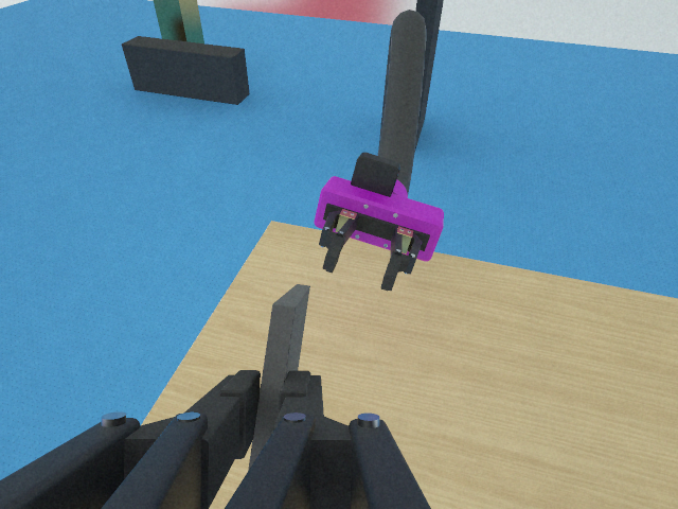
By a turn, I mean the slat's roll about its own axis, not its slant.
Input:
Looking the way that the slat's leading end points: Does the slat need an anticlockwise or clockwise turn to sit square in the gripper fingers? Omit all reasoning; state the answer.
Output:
anticlockwise
